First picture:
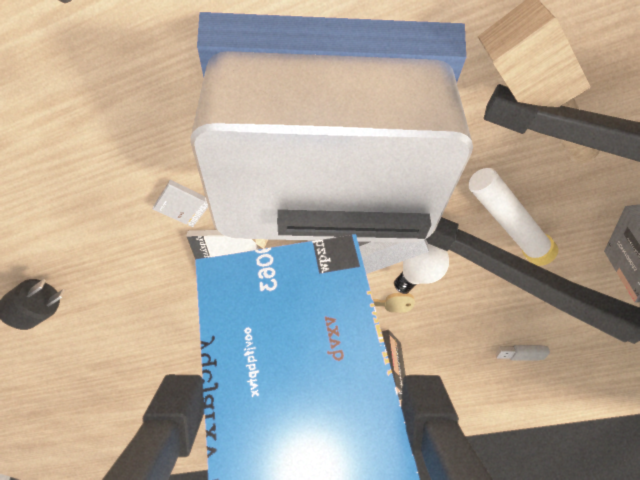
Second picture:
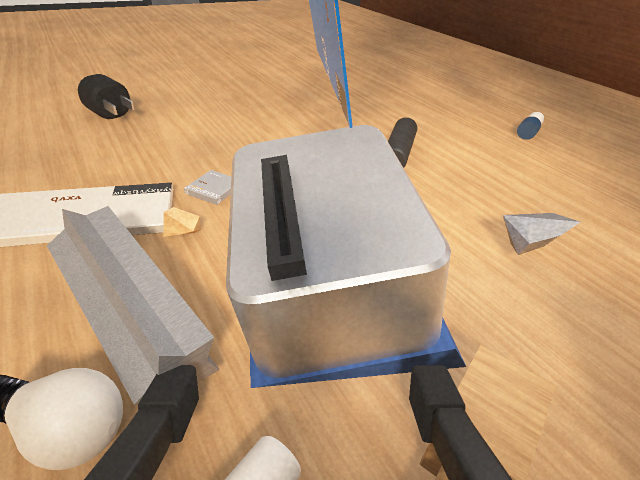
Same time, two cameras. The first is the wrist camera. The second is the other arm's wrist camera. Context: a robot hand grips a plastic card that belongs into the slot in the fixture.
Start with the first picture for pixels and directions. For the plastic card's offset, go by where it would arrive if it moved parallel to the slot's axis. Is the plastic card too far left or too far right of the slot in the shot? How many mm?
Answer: Left, 28.4 mm
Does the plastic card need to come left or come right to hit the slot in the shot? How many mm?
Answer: Right, 28.4 mm
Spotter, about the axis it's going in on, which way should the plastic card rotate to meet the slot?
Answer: Clockwise
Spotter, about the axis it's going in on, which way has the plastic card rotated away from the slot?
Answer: Counterclockwise
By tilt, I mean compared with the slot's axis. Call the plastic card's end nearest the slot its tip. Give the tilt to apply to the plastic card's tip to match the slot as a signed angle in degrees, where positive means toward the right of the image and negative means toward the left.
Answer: +11°
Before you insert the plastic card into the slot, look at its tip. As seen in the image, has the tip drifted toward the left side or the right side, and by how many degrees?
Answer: The left side, 11 degrees
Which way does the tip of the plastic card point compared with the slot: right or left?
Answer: Left
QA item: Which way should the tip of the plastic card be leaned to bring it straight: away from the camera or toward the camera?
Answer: The tip should be leaned 5° away from the camera.
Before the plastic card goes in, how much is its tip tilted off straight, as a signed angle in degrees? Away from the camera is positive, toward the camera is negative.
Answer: -5°
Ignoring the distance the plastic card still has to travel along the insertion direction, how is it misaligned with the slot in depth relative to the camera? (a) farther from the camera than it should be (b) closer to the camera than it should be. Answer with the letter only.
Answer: b
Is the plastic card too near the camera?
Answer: Yes
